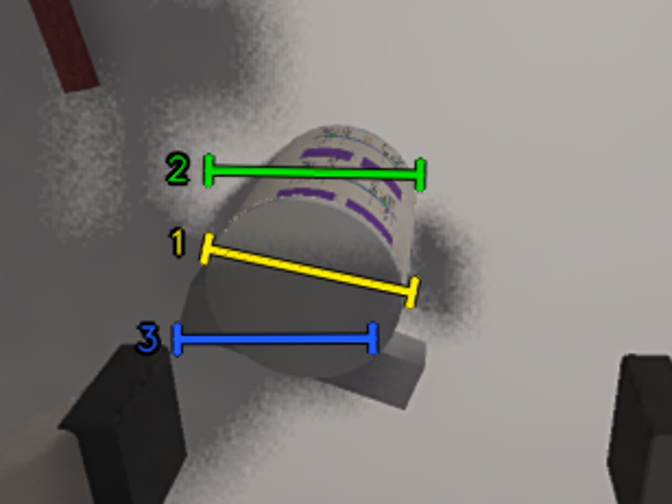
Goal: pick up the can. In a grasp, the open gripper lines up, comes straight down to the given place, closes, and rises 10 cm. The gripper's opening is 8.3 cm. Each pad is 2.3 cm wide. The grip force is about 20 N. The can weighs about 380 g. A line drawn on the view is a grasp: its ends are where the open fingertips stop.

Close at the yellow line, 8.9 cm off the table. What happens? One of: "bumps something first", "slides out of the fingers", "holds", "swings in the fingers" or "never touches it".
holds
